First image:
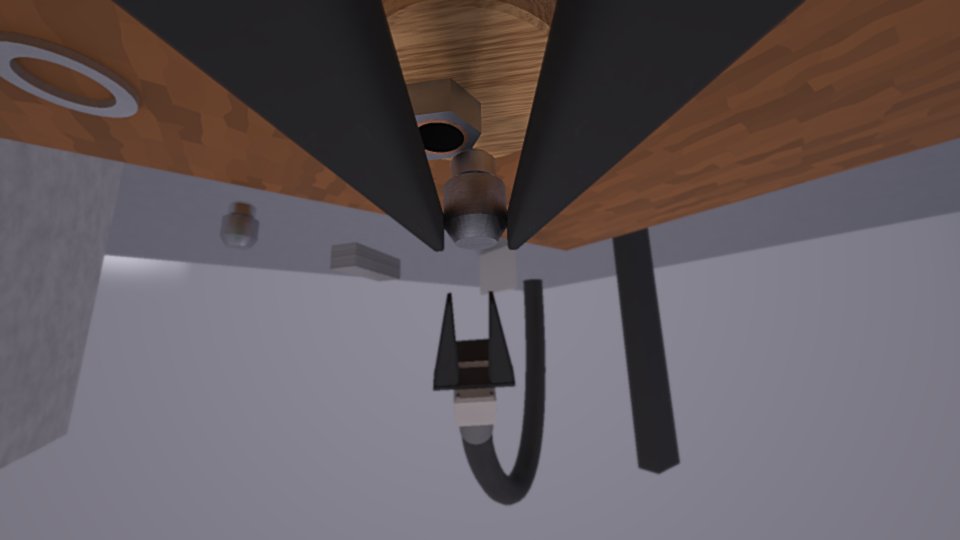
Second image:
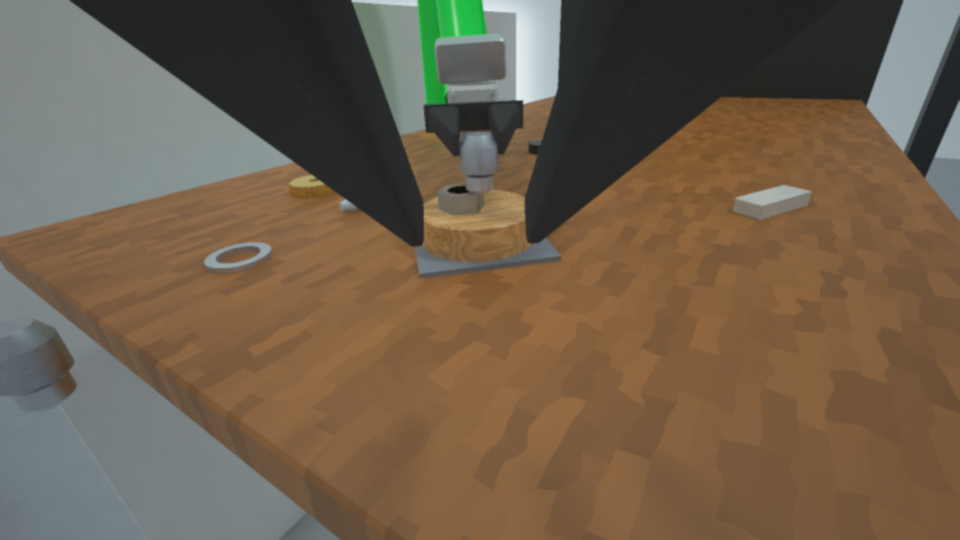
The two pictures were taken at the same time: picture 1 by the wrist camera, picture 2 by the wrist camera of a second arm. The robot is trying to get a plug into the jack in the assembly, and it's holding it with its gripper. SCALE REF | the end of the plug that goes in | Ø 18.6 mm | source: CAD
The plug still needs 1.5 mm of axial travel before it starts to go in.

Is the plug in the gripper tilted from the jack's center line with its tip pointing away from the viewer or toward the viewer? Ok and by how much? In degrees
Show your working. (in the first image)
If it were straight, the plug would be seen about 60° from end-on
It's seen about 58° from end-on
Its tail end leans 60 - 58 = 2° toward the viewer, so its tip points away from the viewer
Answer: 2° away

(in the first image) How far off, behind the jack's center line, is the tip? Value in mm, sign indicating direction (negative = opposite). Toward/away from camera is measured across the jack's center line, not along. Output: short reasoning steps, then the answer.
The first image: tip at (473, 157), jack at (438, 138)
The second image: tip at (480, 191), jack at (460, 189)
Let g be the gap along the axis, d the offset away from the first image's camera, and s the offset to the right in the first image
s ≈ 13.4 mm
In the first image it looks 6.8 mm out along the axis: 0.84 g + 0.55 d - 0.03 s = 6.8
In the second image it looks -2.0 mm out along the axis: 0.96 g - 0.29 d - 0.02 s = -2.0
Solving: g = 1.5 mm, d = 10.8 mm
Answer: 10.8

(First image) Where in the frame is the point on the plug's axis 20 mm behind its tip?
(474, 202)

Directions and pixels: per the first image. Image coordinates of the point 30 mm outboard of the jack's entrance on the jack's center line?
(438, 213)

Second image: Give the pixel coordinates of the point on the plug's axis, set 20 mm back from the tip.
(479, 161)

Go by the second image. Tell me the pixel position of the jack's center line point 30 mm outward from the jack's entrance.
(458, 145)

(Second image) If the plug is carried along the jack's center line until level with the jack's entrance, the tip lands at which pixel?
(480, 193)

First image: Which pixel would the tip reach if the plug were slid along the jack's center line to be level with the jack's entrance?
(473, 154)

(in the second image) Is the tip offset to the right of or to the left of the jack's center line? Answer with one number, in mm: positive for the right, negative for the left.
12.8
